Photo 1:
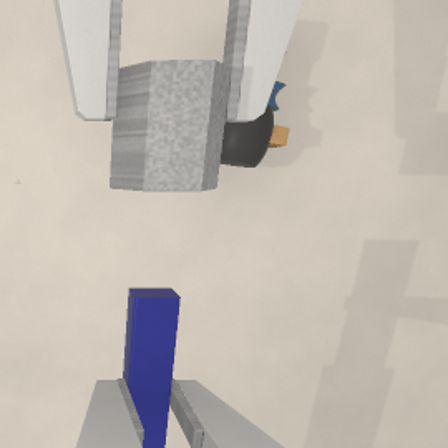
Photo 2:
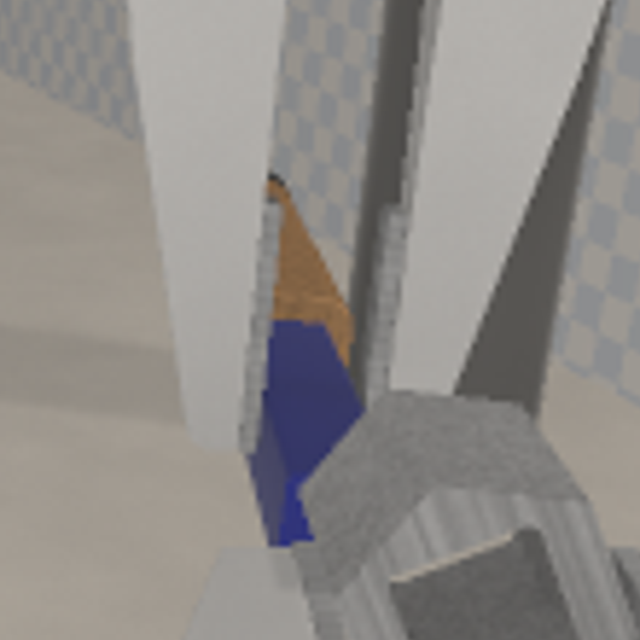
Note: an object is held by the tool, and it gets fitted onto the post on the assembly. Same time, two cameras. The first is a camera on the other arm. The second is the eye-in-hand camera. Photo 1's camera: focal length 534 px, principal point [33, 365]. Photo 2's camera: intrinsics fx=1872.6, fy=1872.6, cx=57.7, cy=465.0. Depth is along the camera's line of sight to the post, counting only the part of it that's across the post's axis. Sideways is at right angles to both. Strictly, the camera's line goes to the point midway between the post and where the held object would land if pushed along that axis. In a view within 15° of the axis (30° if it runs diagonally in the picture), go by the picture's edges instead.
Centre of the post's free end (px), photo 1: [153, 292]
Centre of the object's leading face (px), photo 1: [162, 188]
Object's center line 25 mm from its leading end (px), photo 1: [172, 71]
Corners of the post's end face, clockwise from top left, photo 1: [128, 287], [171, 287], [181, 298], [134, 298]
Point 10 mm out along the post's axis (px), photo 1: [156, 257]
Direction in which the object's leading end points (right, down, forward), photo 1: [0.00, 0.93, 0.36]
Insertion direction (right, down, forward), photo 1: [0.00, 0.93, 0.36]
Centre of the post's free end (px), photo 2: [336, 529]
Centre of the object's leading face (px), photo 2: [430, 504]
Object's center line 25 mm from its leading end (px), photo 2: [484, 616]
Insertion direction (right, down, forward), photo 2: [0.01, -0.35, 0.94]
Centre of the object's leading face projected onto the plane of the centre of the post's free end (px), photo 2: [383, 406]
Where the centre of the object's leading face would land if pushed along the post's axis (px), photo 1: [153, 306]

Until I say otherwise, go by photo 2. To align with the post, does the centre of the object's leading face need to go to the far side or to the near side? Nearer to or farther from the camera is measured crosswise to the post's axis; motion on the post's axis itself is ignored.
Far side

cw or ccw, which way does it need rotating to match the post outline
cw

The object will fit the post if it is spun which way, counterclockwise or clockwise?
clockwise
